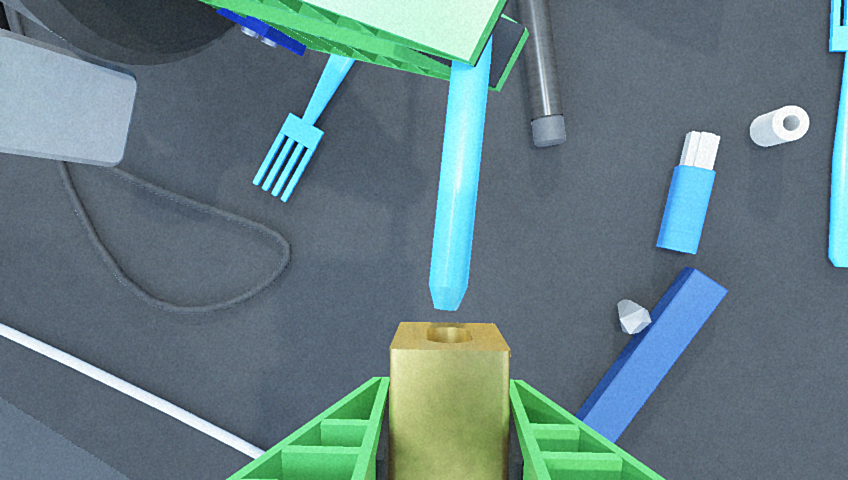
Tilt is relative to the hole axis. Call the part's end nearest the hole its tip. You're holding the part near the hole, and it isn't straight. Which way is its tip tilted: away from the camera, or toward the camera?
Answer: toward
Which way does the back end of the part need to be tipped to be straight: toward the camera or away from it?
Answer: The back end needs to be tipped toward the camera.
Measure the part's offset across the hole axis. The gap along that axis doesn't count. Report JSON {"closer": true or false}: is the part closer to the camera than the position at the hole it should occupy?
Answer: {"closer": false}
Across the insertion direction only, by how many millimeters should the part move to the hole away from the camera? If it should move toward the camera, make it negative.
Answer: -2.3 mm
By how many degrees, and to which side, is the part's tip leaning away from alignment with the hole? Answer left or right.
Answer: 5 degrees, left
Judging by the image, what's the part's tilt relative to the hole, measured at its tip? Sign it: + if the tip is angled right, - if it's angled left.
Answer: -5°
